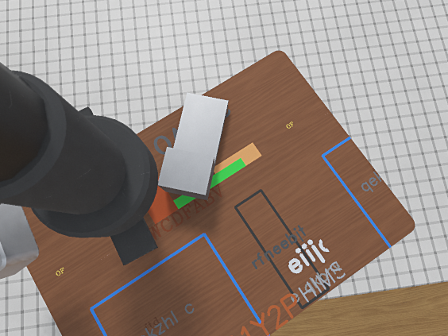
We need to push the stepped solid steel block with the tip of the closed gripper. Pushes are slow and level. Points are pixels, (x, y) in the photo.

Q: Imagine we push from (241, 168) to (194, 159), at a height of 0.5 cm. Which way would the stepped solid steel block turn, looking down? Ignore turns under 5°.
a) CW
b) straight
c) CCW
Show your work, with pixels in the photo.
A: In the photo, it goes mostly left.
The center of mass is at (193, 156).
The push's line passes through the center of mass.
Pushing left, through the center of mass, slides it with almost no turn.
Answer: b
